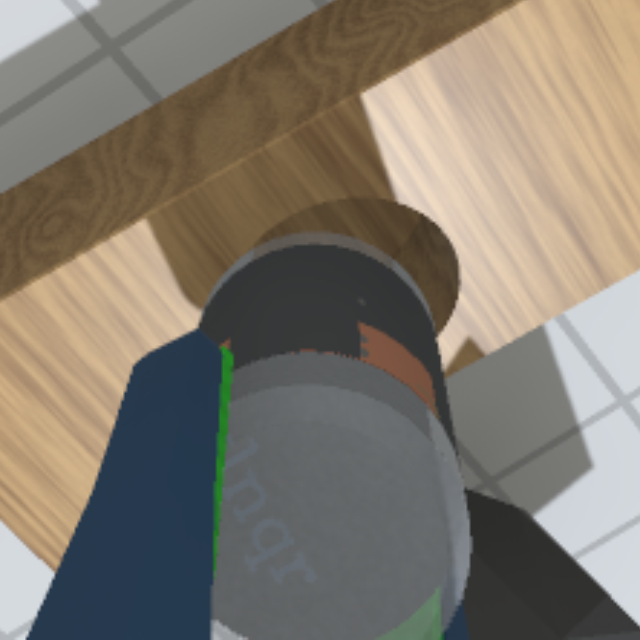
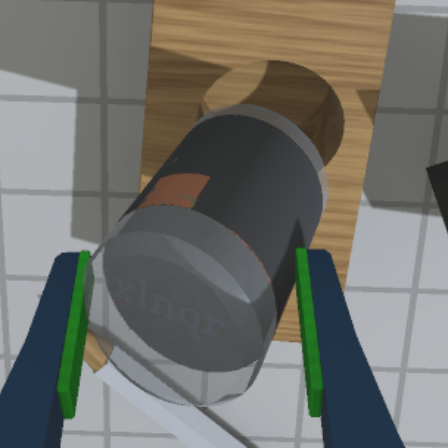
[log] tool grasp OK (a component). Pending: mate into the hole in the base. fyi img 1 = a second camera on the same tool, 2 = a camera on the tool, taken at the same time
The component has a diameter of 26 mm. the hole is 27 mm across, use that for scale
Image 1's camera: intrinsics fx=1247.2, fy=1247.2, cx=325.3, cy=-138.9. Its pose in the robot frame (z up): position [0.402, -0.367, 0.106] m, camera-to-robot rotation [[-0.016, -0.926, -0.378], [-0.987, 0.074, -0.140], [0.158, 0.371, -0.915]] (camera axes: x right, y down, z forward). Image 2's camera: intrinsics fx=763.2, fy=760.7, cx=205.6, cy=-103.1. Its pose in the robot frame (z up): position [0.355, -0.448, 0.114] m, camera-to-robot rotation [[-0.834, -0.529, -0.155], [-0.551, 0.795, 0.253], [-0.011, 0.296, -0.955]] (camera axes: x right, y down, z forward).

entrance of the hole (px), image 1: (346, 295)
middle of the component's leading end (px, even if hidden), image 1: (316, 342)
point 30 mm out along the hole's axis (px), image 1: (402, 517)
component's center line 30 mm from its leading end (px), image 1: (309, 494)
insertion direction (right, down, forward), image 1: [-0.16, -0.37, 0.92]
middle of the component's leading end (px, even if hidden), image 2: (257, 166)
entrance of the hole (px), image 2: (270, 126)
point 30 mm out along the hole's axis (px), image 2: (284, 247)
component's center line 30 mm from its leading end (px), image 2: (190, 283)
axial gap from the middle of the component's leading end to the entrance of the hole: 6.8 mm
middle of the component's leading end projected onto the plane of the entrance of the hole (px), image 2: (255, 143)
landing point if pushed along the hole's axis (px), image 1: (307, 299)
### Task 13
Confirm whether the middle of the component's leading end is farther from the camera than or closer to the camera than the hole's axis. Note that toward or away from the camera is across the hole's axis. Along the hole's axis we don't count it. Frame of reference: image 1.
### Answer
closer
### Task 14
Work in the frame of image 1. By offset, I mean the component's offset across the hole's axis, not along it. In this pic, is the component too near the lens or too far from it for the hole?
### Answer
Too near
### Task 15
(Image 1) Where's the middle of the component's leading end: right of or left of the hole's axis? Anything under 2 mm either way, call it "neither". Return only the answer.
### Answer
left
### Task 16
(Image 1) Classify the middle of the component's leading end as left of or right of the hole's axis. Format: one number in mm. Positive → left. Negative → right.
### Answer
+4.4
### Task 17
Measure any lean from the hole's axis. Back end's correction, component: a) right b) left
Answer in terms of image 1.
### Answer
a
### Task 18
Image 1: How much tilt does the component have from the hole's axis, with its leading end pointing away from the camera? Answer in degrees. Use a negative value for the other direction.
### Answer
+21
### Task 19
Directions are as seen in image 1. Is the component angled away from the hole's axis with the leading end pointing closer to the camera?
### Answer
no
